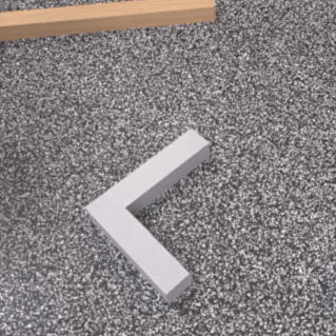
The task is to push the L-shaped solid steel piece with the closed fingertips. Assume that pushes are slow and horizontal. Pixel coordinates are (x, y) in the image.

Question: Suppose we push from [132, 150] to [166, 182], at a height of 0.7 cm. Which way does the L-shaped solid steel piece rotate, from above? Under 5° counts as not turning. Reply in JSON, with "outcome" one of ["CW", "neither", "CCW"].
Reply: {"outcome": "CW"}
